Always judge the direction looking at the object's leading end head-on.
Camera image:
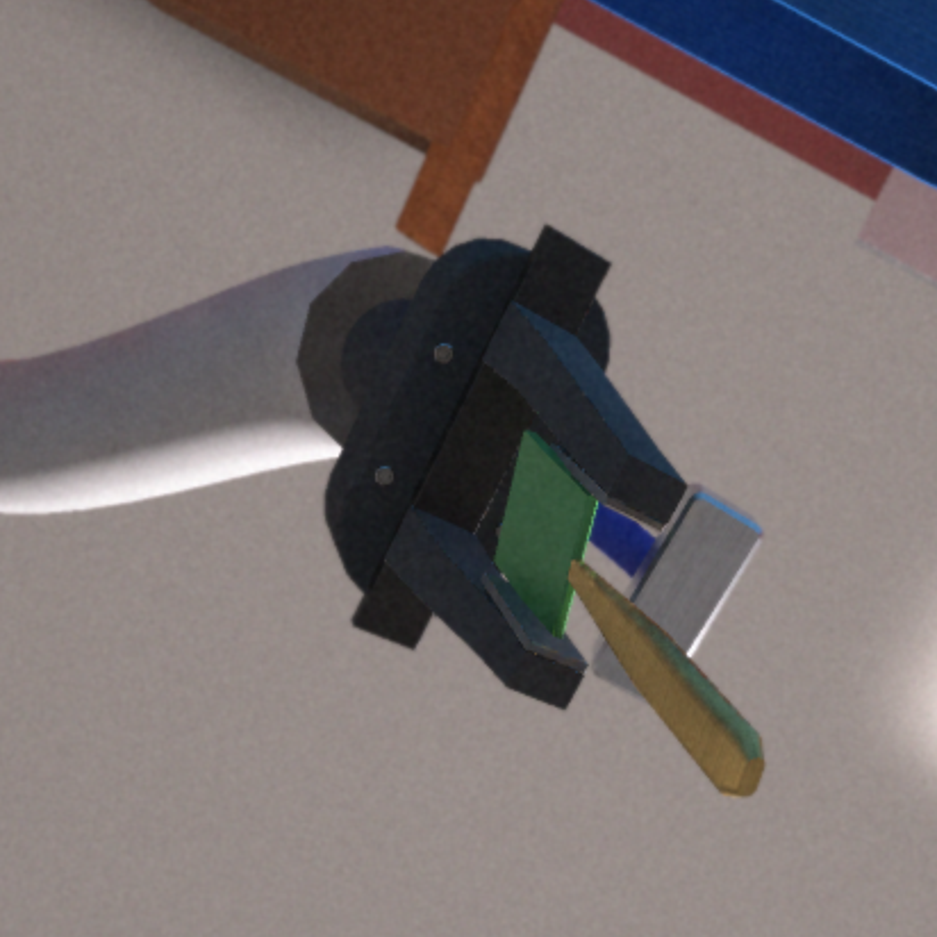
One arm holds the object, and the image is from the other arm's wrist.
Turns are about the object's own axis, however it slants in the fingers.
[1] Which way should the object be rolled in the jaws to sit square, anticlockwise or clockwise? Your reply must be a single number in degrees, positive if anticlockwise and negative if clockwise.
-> -16
